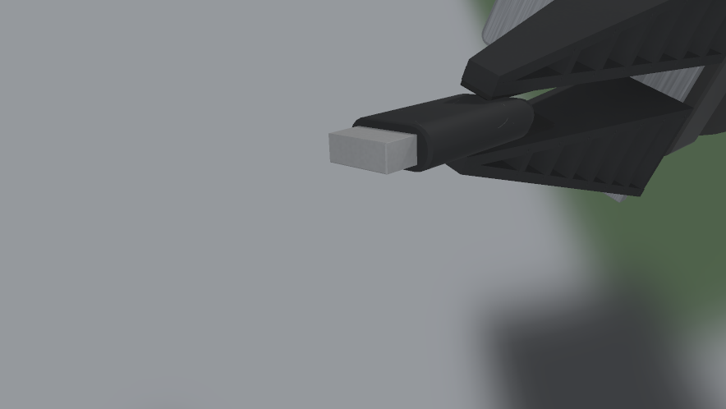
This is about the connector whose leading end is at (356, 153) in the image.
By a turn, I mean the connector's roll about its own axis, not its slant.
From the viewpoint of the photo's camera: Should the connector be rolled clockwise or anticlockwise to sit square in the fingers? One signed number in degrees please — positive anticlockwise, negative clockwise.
-23
